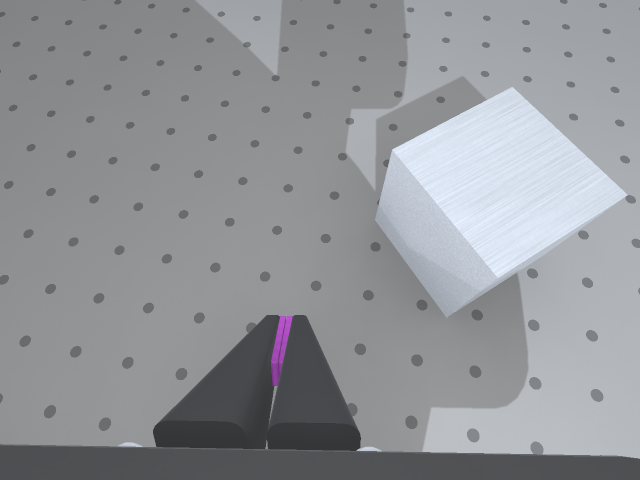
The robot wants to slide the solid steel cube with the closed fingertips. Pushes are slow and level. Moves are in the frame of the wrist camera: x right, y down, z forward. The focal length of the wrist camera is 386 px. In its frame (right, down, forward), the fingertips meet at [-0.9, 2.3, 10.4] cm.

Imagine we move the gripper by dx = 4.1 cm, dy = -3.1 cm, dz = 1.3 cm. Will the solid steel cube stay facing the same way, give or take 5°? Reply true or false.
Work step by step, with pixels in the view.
The push goes from [286, 326] to [425, 214].
In the view, it goes mostly right.
The center of mass is at [477, 209]. Projected to the push's height, it's at [470, 218].
The push's line passes above the center of mass.
Pushing right, above the center of mass, turns it clockwise.
Answer: false
